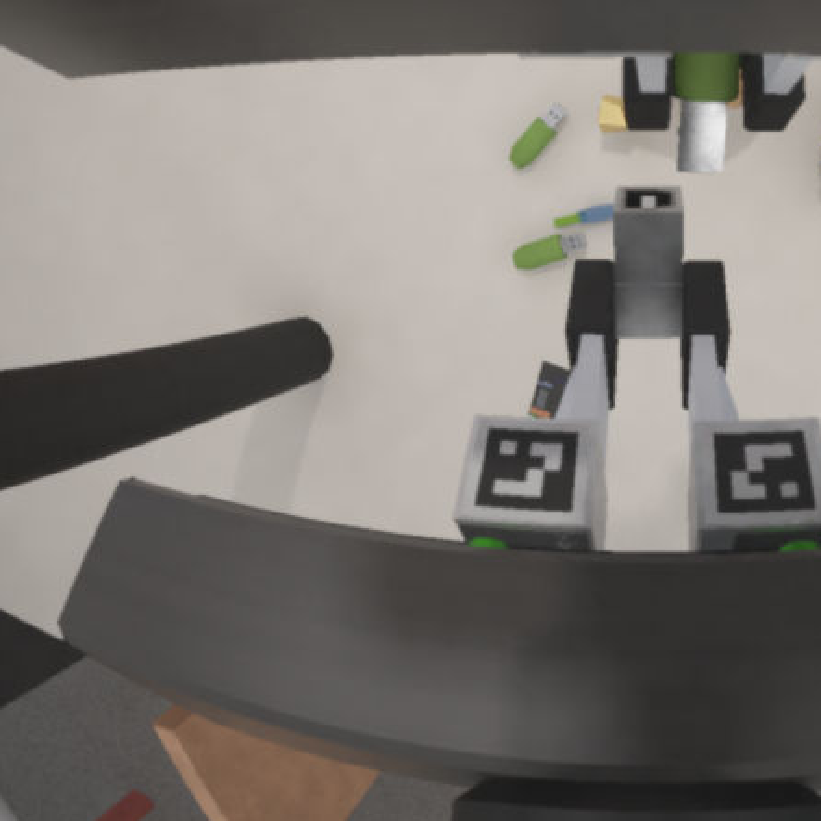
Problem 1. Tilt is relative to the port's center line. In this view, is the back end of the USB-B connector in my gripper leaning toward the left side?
No

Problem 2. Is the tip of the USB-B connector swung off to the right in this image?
No.

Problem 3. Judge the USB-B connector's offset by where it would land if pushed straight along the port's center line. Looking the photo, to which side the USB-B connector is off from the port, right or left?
Right

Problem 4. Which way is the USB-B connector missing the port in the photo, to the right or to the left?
It's missing it to the right.
